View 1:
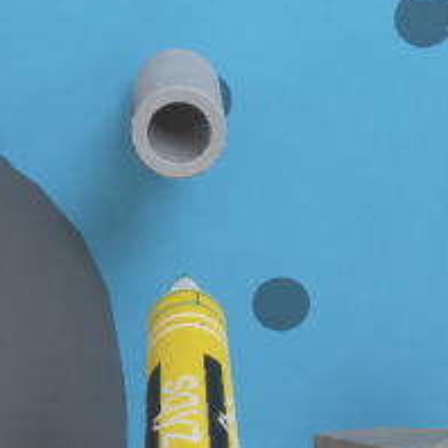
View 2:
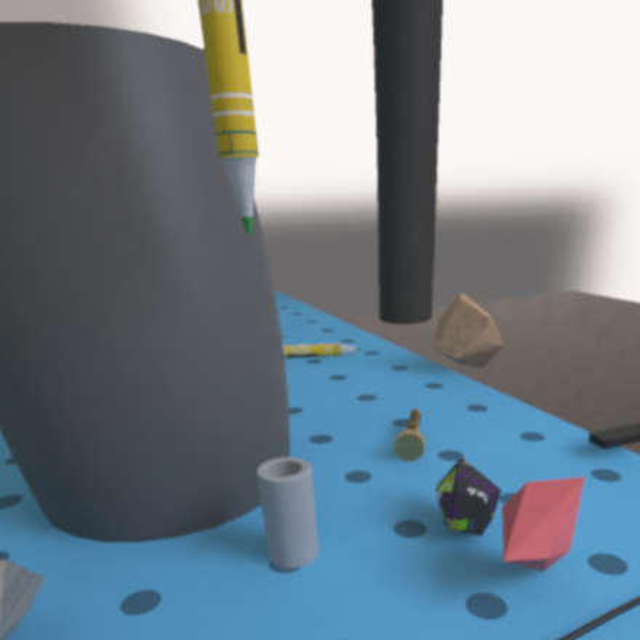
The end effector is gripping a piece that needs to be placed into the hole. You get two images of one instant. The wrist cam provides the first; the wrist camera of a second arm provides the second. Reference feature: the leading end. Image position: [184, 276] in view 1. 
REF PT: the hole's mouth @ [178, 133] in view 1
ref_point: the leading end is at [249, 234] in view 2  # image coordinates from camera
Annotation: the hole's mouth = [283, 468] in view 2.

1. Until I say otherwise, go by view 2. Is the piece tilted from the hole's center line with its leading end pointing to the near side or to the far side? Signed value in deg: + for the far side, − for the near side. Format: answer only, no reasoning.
0
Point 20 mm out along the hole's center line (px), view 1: [180, 165]
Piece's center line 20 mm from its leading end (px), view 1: [187, 337]
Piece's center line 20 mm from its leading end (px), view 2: [237, 137]
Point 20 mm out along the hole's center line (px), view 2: [276, 408]
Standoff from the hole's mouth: 66.0 mm
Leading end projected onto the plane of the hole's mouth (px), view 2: [278, 468]
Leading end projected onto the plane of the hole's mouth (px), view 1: [179, 142]
